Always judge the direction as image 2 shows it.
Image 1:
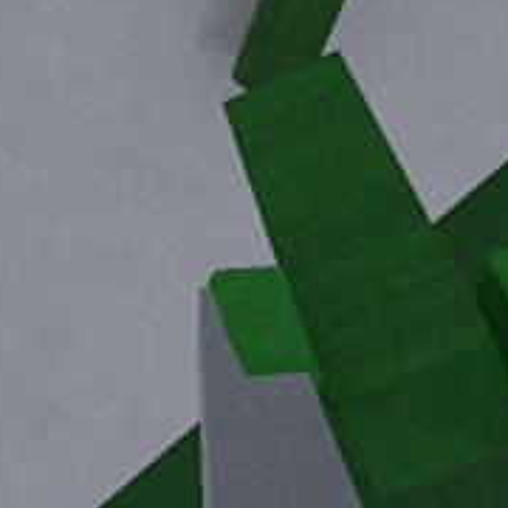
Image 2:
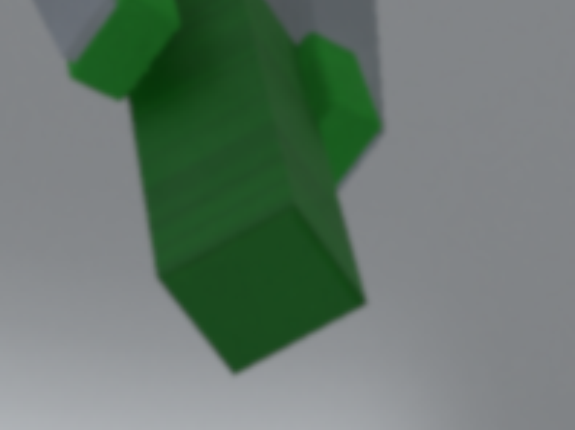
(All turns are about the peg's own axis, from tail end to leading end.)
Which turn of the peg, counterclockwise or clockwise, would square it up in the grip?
Counterclockwise
